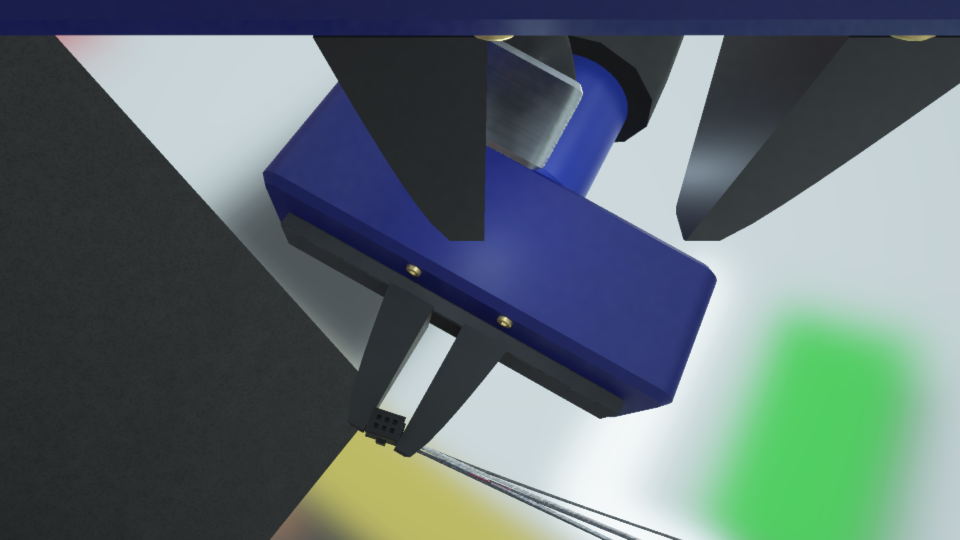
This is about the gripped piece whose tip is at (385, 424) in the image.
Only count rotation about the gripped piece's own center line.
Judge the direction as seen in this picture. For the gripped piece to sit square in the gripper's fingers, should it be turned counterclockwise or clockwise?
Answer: Clockwise
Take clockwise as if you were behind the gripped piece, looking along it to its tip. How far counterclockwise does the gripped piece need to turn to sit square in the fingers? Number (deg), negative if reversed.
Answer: 11
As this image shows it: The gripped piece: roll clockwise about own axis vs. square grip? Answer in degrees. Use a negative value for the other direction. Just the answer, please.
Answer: -11
